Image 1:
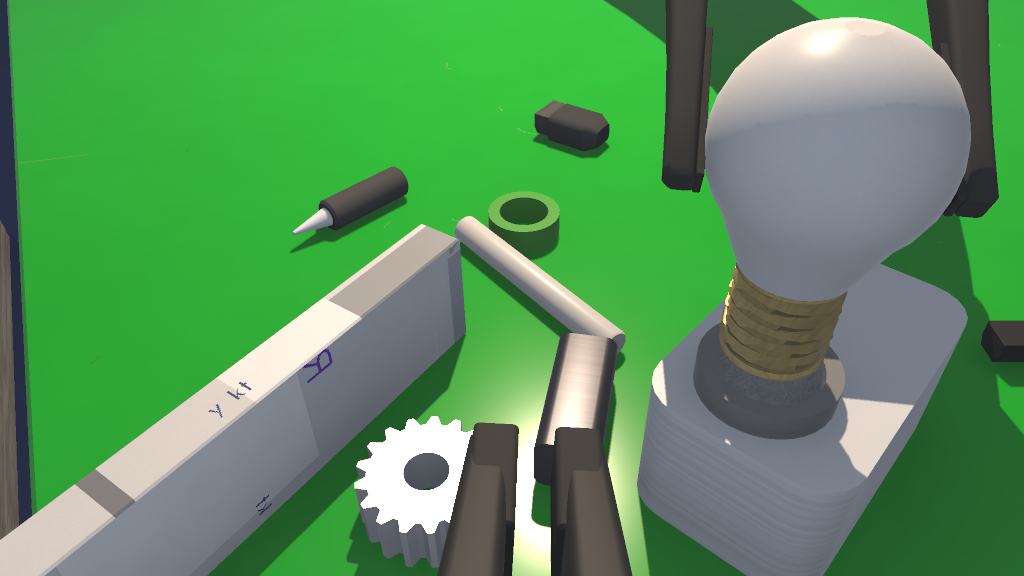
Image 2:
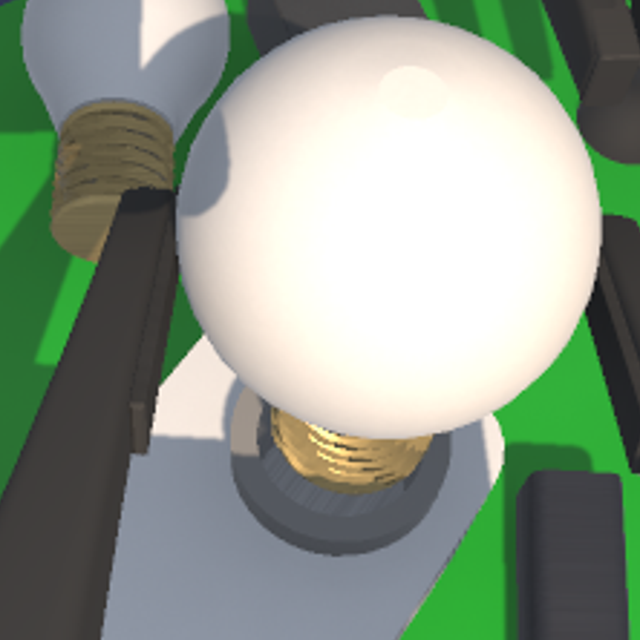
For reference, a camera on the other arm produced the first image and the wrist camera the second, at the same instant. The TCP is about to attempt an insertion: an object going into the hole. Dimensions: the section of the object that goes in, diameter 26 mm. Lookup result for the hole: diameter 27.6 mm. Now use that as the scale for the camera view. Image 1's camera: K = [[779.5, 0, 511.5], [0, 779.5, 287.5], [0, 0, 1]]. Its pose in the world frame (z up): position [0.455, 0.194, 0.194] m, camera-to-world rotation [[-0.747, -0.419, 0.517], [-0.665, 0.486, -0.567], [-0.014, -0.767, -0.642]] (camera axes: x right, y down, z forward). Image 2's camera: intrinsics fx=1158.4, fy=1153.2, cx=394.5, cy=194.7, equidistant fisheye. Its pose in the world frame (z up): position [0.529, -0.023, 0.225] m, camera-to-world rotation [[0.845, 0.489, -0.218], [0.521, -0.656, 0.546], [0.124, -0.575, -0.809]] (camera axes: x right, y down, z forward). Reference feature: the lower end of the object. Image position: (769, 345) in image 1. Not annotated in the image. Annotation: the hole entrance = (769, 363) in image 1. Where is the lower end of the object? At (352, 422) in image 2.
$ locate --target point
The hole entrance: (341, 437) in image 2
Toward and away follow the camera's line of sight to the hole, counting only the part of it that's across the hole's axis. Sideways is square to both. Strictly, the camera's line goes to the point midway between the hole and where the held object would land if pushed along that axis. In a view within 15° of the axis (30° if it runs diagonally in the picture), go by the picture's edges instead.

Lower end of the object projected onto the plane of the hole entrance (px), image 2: (348, 437)
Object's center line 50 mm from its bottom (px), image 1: (821, 173)
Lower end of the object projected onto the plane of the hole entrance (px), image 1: (764, 363)
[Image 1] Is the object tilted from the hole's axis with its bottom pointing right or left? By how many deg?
Left, 1°
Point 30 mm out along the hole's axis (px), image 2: (359, 353)
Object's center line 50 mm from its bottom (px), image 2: (383, 255)
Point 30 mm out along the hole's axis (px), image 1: (795, 271)
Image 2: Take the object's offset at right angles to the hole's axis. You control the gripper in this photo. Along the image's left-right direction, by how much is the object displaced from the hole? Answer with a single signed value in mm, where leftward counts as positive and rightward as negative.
-1.2 mm
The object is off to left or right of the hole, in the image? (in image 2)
Right
